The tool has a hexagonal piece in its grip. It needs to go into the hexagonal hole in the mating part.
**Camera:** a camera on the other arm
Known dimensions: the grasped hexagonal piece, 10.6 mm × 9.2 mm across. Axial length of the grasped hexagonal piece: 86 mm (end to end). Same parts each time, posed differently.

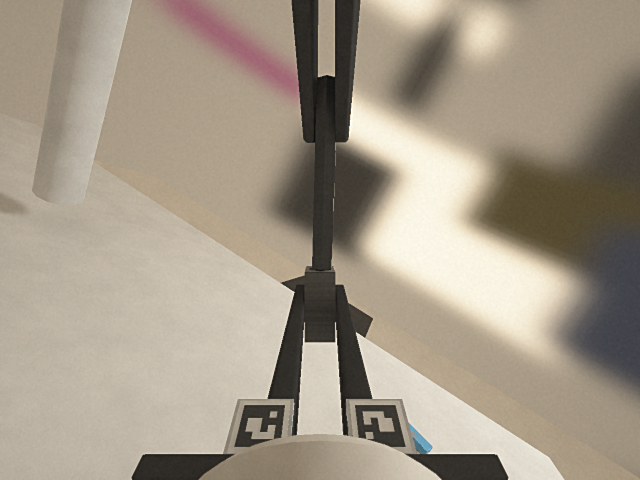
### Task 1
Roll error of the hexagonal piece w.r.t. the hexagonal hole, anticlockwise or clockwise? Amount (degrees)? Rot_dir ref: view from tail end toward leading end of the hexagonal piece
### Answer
Clockwise, 5 degrees
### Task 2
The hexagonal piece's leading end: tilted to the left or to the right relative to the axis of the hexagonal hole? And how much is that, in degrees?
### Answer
Left, 2 degrees
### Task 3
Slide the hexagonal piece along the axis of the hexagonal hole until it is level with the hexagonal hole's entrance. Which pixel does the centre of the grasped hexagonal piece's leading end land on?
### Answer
(322, 270)

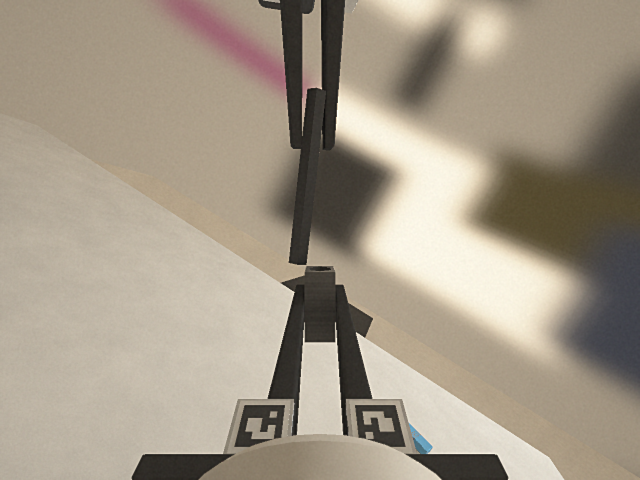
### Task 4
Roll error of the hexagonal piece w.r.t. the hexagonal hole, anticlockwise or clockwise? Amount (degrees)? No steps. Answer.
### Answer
Anticlockwise, 1 degree
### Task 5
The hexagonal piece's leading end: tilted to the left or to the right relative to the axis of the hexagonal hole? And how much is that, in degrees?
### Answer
Left, 7 degrees
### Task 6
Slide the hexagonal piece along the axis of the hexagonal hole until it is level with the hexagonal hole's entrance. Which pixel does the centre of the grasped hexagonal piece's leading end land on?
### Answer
(297, 266)

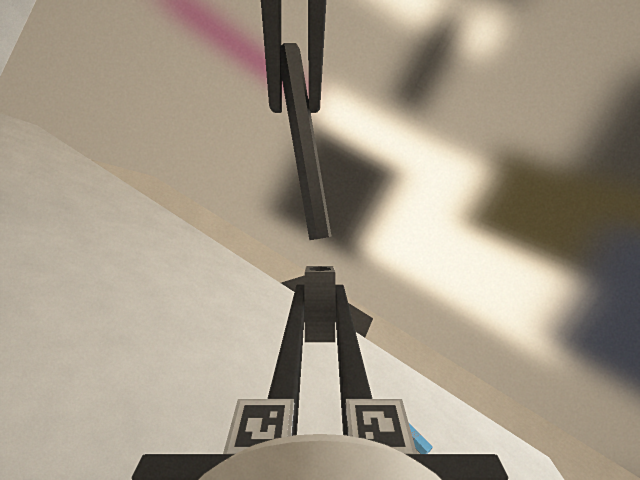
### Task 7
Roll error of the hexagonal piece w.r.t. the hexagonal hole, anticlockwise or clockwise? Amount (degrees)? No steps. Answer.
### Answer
Clockwise, 14 degrees
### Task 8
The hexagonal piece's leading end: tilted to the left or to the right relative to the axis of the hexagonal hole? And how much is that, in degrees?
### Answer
Right, 10 degrees
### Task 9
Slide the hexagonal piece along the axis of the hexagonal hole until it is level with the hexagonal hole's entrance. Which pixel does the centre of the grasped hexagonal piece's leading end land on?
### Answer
(320, 273)

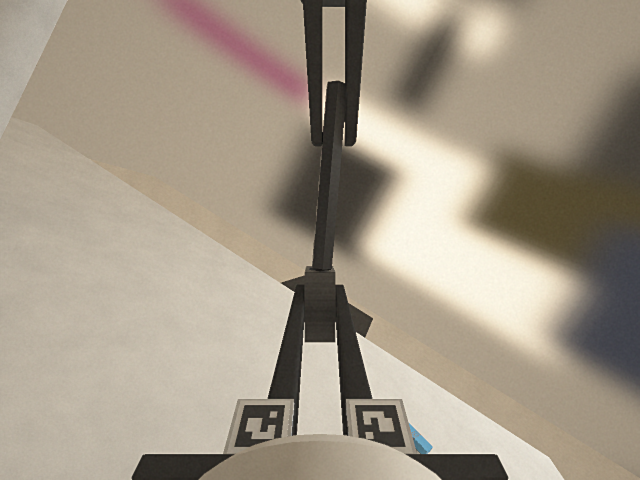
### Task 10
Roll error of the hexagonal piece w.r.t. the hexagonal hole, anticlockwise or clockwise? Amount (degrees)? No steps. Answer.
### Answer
Anticlockwise, 5 degrees
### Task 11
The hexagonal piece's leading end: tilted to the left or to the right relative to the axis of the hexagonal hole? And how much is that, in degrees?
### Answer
Left, 5 degrees
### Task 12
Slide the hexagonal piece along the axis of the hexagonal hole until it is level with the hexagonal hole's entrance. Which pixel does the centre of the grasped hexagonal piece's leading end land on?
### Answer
(321, 270)

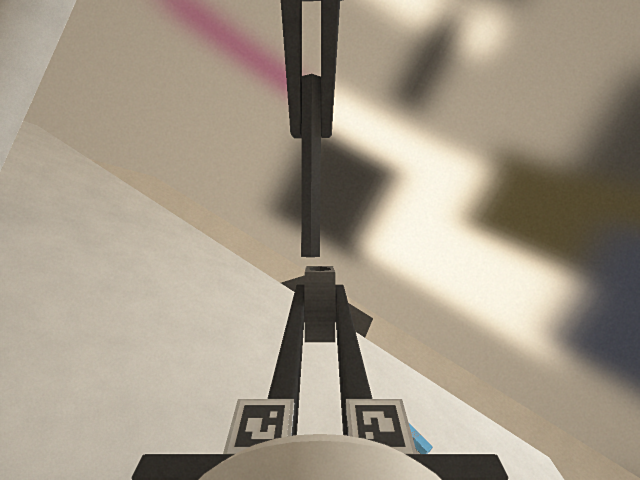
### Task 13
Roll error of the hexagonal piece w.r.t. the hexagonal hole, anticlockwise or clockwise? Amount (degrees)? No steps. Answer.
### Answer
Anticlockwise, 4 degrees
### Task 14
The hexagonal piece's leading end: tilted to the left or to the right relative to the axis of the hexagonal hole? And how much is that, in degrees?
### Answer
0 degrees
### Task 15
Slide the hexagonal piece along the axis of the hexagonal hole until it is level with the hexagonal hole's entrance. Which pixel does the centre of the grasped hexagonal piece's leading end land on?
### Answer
(310, 268)

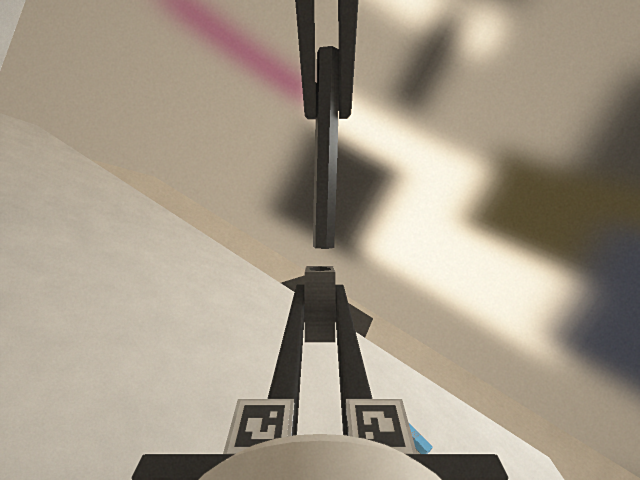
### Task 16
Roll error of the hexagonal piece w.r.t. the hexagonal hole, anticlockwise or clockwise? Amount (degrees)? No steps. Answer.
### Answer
Anticlockwise, 14 degrees
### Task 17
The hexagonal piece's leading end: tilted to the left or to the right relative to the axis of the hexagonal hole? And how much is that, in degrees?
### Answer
Left, 1 degree
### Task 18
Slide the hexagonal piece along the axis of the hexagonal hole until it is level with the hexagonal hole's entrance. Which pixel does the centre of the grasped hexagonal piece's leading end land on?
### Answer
(323, 271)

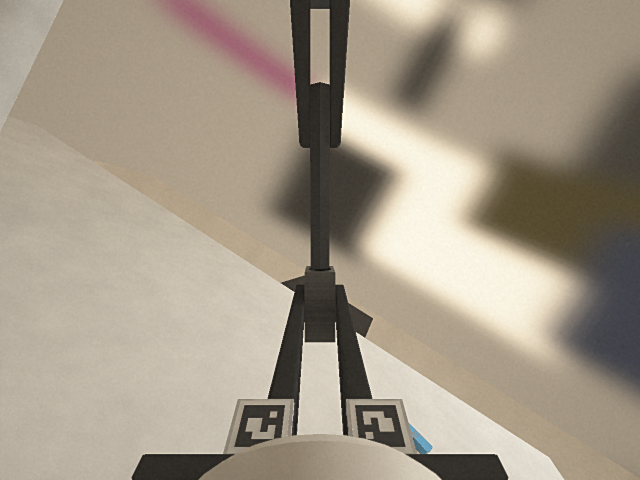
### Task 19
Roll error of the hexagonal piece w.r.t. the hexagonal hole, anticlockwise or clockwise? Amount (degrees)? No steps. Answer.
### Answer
0 degrees
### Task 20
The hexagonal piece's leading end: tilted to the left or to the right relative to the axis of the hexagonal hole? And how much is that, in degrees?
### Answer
0 degrees
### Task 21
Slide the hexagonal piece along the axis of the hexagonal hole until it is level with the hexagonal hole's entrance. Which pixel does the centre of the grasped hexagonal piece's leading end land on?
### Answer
(319, 268)

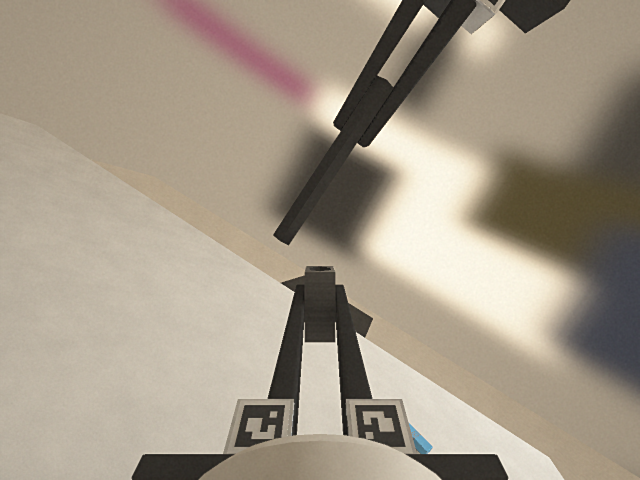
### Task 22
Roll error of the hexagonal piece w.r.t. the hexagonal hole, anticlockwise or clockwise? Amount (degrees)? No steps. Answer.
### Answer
Anticlockwise, 2 degrees
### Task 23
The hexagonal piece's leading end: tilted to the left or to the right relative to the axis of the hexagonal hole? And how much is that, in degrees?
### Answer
Left, 34 degrees
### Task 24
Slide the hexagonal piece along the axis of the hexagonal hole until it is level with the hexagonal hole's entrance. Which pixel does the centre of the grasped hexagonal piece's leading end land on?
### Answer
(281, 269)
